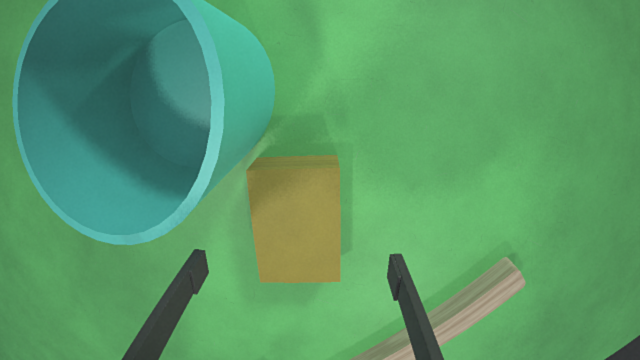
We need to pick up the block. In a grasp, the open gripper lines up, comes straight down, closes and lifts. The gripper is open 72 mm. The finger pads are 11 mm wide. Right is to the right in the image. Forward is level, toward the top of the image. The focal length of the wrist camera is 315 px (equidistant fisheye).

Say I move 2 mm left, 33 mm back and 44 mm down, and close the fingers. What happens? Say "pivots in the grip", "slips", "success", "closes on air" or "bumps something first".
success
